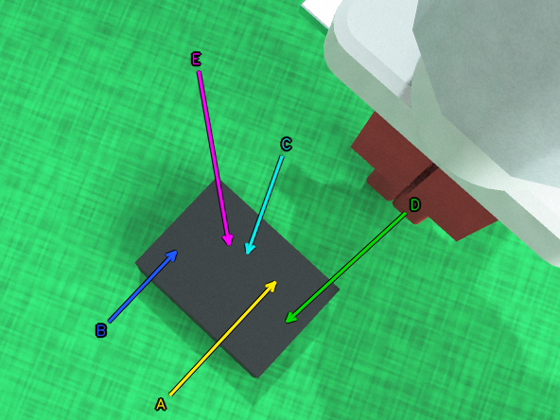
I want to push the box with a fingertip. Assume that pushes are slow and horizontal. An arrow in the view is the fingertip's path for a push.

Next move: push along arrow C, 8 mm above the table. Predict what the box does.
It slides along with almost no turn.
